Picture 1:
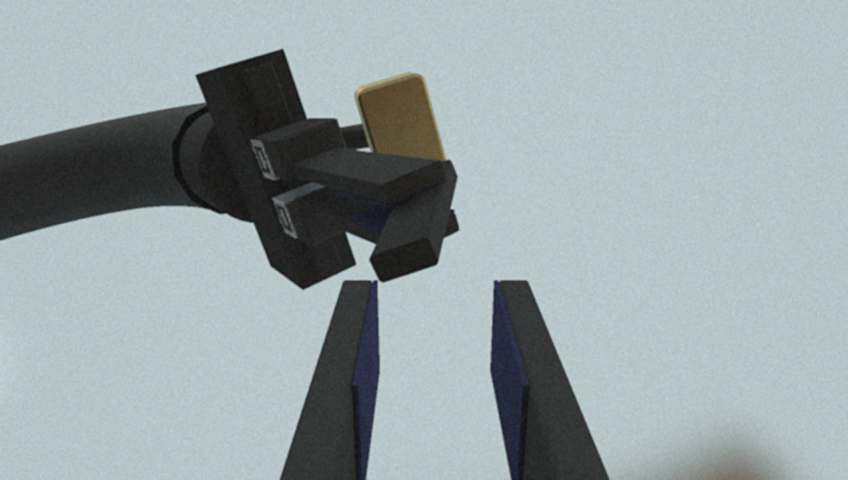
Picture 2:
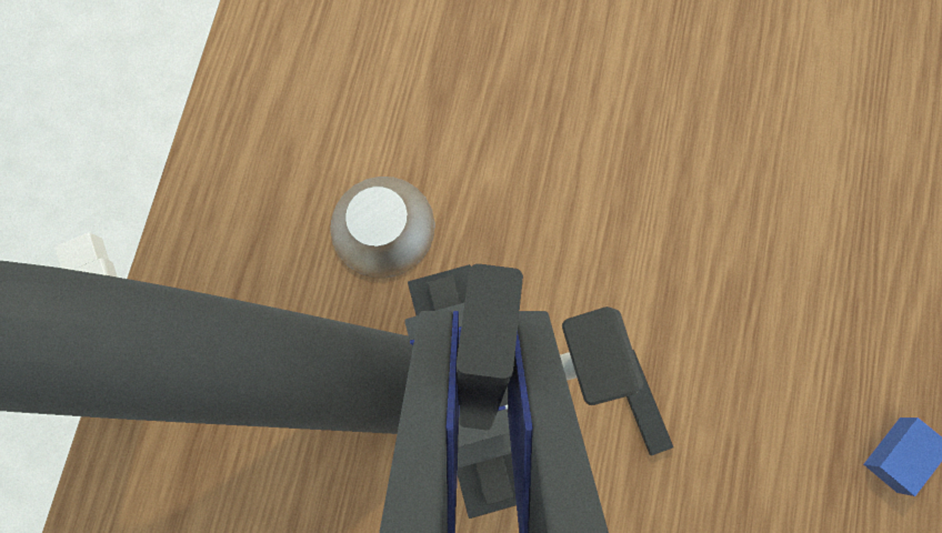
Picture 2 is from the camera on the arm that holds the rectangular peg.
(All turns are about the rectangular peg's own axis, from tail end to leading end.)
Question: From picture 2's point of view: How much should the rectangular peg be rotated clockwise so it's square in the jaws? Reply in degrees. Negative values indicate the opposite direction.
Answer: -7
